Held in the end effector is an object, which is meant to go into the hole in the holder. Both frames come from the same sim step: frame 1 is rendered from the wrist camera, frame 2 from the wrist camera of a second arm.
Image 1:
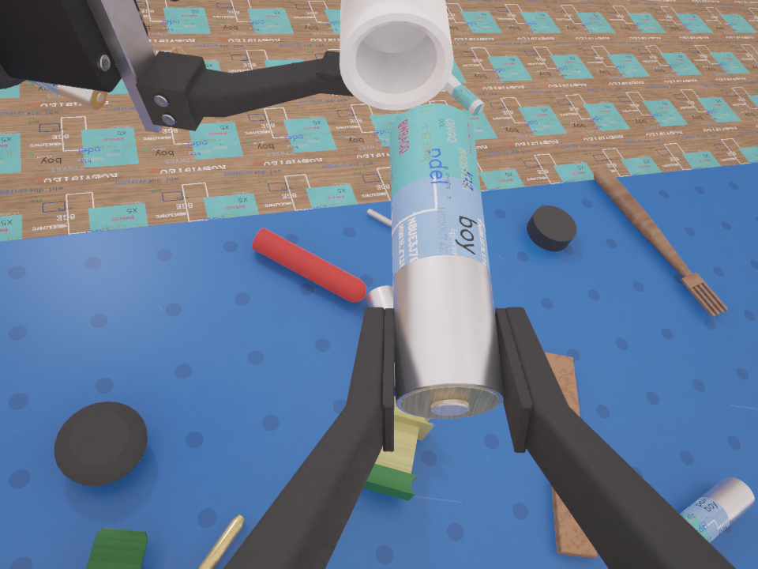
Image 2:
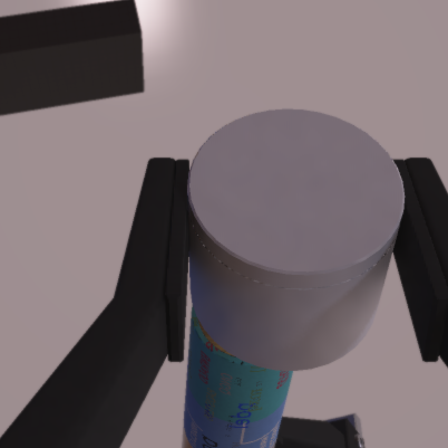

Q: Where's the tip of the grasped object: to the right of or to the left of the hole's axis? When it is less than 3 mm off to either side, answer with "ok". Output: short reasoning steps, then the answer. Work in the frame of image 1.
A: Leading end at (431,134), hole at (396,65)
Gap along the axis ≈ 20.9 mm
Pushed straight in, it lands at (425,79)
Its miss has a component of 28.0 px right
Scale that way ≈ 3.76 px/mm
Offset = 28.0 / 3.76 = 7.4 mm
Final answer: Right

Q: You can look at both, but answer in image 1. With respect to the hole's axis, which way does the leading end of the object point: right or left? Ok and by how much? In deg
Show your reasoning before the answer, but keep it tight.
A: Leading end at (431,134)
50 mm back along its center line: (443,311)
If it were straight, that would be at (448,305)
The difference has a component of 5.6 px left
At about 4.83 px/mm, that's 5.6 / 4.83 = 1.2 mm
Its back end leans asin(1.2 / 50) = 1° that way, so its leading end points right
Final answer: Right, 1°

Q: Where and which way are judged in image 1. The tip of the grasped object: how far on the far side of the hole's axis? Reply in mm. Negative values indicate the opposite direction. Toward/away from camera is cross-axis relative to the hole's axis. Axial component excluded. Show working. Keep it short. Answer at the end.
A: Image 1: leading end at (431,134), hole at (396,65)
Image 2: leading end at (248,312), hole at (284,285)
Let g be the gap along the axis, d the offset away from image 1's camera, and s the offset to the right in image 1
s ≈ 7.4 mm
In image 1 it looks 16.8 mm out along the axis: 0.6 g + 0.8 d - 0.03 s = 16.8
In image 2 it looks -5.9 mm across the axis (right is positive): -1.0 d - 0.05 s = -5.9
Solving: g = 21.0 mm, d = 5.5 mm
Final answer: 5.5

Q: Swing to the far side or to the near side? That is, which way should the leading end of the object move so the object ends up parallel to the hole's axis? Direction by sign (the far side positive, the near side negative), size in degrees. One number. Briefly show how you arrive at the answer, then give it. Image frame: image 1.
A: If it were straight, the object would be seen about 44° from end-on
It's seen about 46° from end-on
Its back end leans 46 - 44 = 2° to the far side, so its leading end points to the near side
Final answer: 2
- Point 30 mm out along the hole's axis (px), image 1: (401,147)
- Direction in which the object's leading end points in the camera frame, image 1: [-0.01, -0.87, 0.49]
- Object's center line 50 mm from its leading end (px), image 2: (228,436)
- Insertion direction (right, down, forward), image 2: [0.01, -0.69, -0.72]
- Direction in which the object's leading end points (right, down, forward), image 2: [0.07, -0.71, -0.71]
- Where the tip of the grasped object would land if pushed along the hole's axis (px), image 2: (252,244)

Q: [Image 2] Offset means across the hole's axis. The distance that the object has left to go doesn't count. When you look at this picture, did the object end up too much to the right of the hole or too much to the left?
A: left

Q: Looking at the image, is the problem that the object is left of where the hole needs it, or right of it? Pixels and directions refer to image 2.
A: It's left of it.

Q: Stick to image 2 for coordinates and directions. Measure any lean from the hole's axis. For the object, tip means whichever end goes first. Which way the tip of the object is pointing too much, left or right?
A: It points too much to the right.

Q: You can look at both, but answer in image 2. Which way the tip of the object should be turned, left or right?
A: It should be turned to the left.

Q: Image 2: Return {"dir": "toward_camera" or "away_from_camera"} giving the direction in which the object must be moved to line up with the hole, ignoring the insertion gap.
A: {"dir": "toward_camera"}

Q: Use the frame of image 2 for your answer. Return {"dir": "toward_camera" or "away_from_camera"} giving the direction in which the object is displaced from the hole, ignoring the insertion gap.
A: {"dir": "away_from_camera"}
